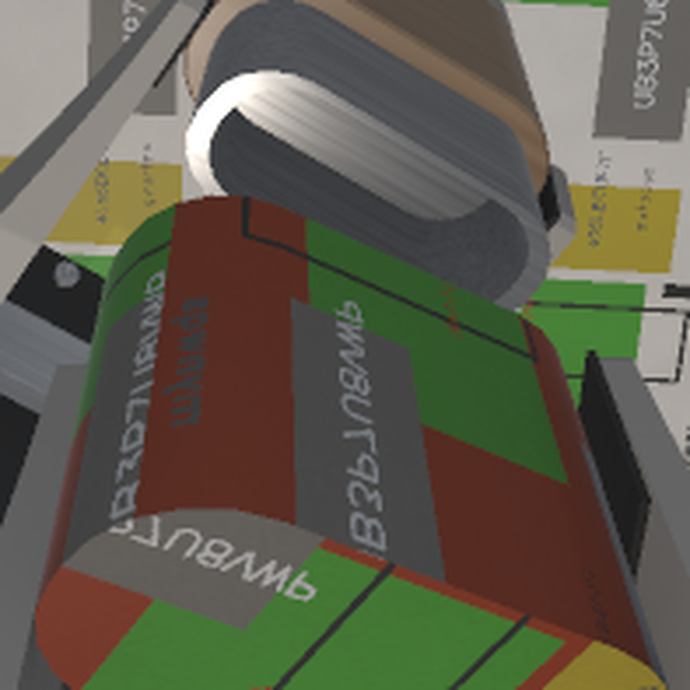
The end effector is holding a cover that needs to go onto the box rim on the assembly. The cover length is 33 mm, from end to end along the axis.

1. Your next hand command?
Swing the cover's rear end 4 deg left and 3 deg closer to the camera, pivoting on its leading end. Turn it 2 deg clockwise, as seen from its rear end. Move the cover 3.9 mm right and 6.4 mm closer to the camera. Then slide it straight on.

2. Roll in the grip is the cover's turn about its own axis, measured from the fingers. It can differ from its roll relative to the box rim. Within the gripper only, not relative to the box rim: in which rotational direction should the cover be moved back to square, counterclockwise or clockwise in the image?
Counterclockwise

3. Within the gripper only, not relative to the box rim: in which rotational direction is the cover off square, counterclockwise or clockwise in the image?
Clockwise

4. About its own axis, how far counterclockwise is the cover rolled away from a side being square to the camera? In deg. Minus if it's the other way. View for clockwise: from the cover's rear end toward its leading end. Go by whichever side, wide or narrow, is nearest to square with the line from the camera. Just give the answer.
-35
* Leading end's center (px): [338, 339]
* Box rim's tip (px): [369, 204]
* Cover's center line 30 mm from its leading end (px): [361, 640]
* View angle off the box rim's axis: 39 deg
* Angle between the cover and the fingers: 0 deg
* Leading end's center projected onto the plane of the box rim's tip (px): [339, 245]
